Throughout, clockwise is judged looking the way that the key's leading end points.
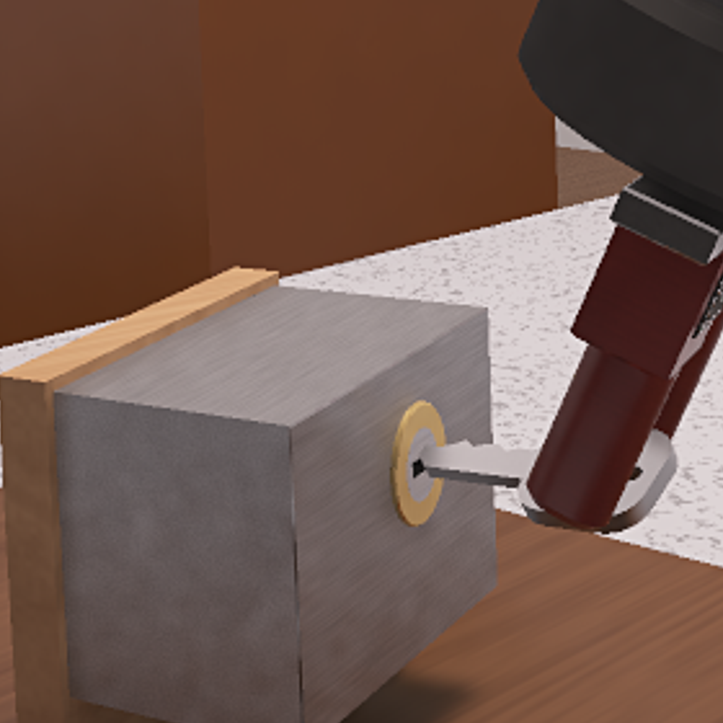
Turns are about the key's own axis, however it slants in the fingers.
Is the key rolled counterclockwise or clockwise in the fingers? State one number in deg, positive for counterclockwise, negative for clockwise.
23
